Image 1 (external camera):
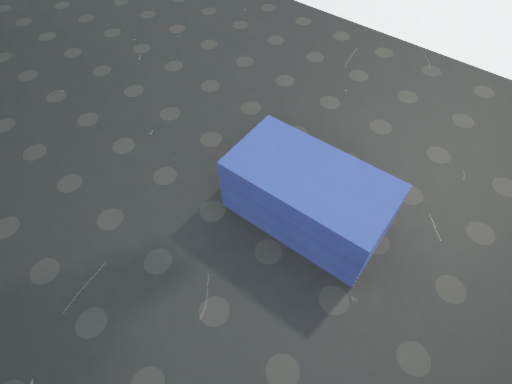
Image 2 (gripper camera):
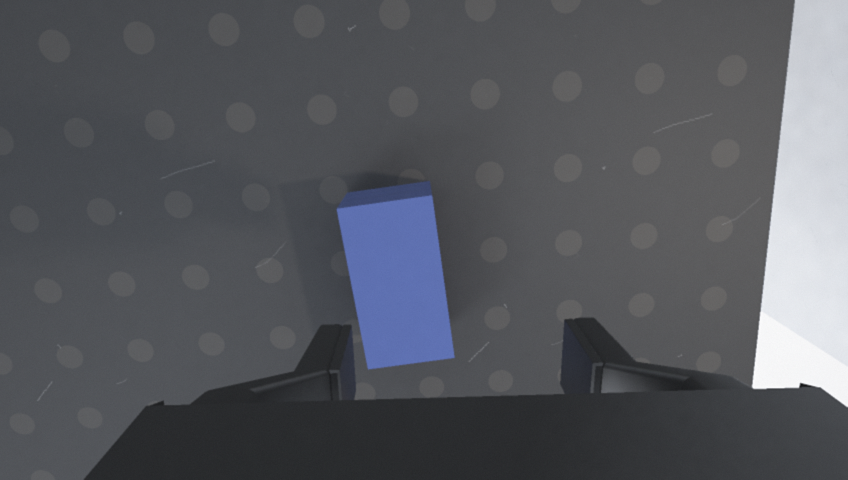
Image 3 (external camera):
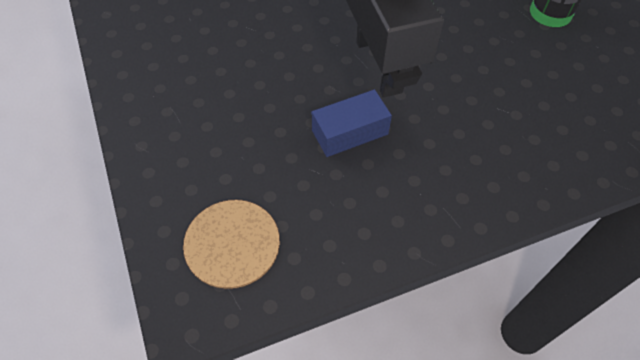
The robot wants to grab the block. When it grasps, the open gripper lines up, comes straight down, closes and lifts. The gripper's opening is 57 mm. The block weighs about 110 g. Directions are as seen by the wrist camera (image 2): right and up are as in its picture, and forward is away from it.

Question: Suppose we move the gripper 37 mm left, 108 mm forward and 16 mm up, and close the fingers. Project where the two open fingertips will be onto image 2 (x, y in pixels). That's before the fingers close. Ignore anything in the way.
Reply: [309, 273] and [426, 270]

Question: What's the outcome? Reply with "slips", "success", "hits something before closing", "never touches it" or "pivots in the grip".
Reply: hits something before closing
